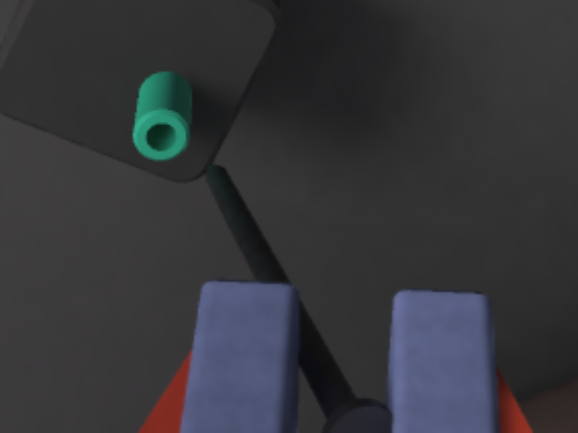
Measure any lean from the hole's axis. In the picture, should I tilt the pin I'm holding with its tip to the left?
No

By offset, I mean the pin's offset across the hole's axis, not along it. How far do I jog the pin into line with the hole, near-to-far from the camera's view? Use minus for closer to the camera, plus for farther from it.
-1 mm

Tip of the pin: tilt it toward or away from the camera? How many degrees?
Toward, 12°

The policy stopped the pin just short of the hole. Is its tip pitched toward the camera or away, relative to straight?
Its tip is pitched away from the camera.

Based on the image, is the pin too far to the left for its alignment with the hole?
No
